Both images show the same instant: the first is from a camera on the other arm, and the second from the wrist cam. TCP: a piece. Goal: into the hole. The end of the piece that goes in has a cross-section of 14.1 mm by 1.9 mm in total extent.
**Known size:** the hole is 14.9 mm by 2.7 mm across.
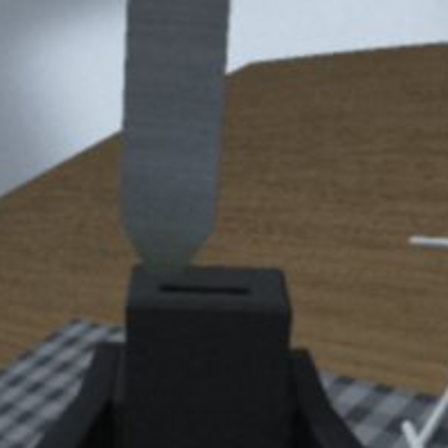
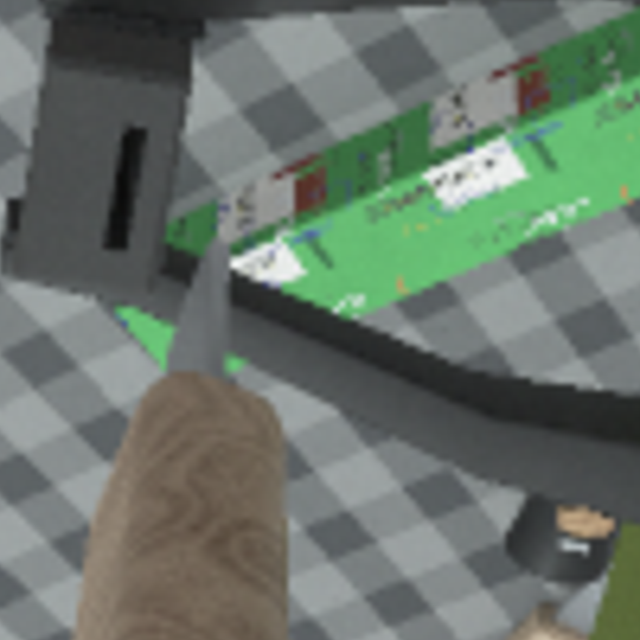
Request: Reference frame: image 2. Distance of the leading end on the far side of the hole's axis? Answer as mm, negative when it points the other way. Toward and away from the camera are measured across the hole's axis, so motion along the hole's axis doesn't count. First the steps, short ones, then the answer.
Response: Image 2: leading end at [199, 275], hole at [125, 189]
Image 1: leading end at [164, 275], hole at [205, 289]
Let g be the gap along the axis, d the offset away from image 2's camera, and s the offset to the right in image 2
s ≈ 8.0 mm
In image 2 it looks 9.5 mm out along the axis: 0.3 g + 0.95 d - 0.04 s = 9.5
In image 1 it looks 1.8 mm out along the axis: 0.91 g - 0.09 d - 0.4 s = 1.8
Solving: g = 6.3 mm, d = 8.3 mm
So: 8.3
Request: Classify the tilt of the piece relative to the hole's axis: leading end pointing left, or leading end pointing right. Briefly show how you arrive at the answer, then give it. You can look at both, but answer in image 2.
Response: Leading end at [199, 275]
50 mm back along its center line: [189, 439]
If it were straight, that would be at [210, 456]
The difference has a component of 21.2 px left
At about 10.77 px/mm, that's 21.2 / 10.77 = 2.0 mm
Its back end leans asin(2.0 / 50) = 2° that way, so its leading end points right
So: Right
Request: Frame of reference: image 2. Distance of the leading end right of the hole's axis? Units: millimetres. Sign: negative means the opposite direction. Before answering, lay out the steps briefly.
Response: Leading end at [199, 275], hole at [125, 189]
Gap along the axis ≈ 6.3 mm
Pushed straight in, it lands at [198, 256]
Its miss has a component of 71.1 px right
Scale that way ≈ 8.86 px/mm
Offset = 71.1 / 8.86 = 8.0 mm
So: 8.0
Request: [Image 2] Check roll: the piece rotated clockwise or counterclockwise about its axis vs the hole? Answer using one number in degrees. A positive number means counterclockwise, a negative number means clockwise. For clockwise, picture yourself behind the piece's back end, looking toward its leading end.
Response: -11
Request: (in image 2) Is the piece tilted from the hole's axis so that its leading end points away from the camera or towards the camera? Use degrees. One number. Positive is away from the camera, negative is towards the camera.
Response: 2
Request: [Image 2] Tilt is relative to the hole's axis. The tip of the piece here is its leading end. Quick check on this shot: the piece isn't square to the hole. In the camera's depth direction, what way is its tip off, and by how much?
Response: Away from the camera, 2°
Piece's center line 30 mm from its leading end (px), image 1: [174, 74]
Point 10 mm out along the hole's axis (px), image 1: [208, 231]
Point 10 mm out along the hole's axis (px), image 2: [125, 216]
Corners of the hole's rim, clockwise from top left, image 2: [124, 125], [148, 129], [126, 251], [103, 248]
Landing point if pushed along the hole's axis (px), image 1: [163, 313]
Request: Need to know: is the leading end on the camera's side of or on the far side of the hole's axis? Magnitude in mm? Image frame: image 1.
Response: Camera's side, 9.5 mm
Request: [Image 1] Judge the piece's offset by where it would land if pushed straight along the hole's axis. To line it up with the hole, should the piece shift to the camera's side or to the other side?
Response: the other side
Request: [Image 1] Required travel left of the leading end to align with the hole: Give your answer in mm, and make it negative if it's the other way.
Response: -6.6
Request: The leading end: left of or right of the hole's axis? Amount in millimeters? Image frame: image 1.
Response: Left, 6.6 mm
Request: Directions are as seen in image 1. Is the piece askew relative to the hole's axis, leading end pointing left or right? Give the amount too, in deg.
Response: Left, 1 degree
